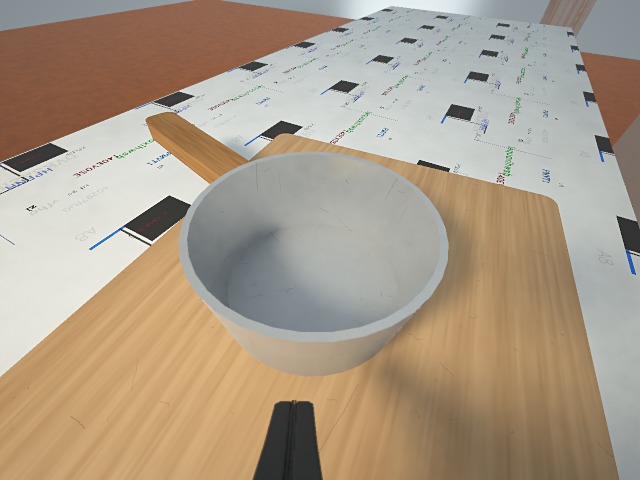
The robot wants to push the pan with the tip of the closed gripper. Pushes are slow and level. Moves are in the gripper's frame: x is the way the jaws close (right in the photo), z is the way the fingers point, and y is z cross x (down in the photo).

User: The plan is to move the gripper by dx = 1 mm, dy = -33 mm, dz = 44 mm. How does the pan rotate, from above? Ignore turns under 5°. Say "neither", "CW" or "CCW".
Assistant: neither

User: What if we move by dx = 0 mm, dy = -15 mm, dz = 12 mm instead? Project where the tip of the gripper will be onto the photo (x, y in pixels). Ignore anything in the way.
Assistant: (296, 341)

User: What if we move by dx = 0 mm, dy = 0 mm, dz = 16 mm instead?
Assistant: (296, 374)

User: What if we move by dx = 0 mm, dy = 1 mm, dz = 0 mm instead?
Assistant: (294, 409)

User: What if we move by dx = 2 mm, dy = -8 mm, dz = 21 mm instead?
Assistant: (303, 345)

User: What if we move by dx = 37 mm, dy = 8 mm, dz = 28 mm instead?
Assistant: (390, 371)

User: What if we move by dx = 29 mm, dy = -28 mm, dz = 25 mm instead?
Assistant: (377, 291)

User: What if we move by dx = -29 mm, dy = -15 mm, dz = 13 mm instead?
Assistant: (210, 338)
